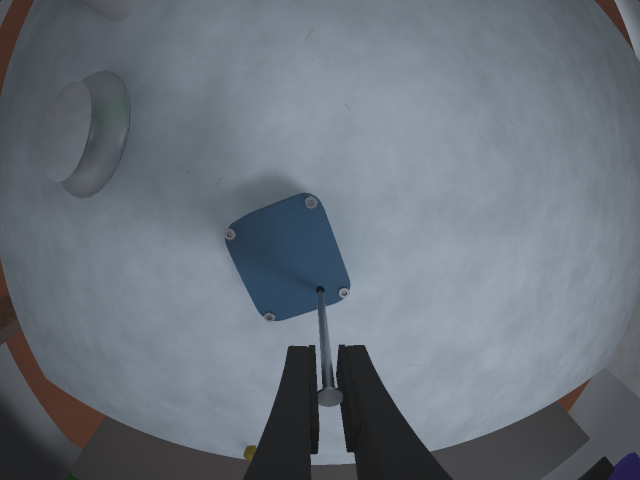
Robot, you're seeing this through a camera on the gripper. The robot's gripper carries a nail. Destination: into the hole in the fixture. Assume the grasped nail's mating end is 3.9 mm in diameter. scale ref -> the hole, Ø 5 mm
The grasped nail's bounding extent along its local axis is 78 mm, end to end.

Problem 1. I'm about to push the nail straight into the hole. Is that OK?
Yes. It's lined up and straight, so push it straight in.
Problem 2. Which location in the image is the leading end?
x=320, y=290
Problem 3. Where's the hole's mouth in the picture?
x=320, y=290
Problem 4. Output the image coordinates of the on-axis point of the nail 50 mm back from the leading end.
x=324, y=343
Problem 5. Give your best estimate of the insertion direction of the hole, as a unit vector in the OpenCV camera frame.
[-0.04, -0.24, 0.97]
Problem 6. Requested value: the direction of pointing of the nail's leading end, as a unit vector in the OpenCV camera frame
[-0.03, -0.23, 0.97]
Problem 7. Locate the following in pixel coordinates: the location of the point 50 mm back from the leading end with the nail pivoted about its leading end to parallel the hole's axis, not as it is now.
x=325, y=344
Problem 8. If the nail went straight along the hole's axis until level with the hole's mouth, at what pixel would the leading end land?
x=320, y=290
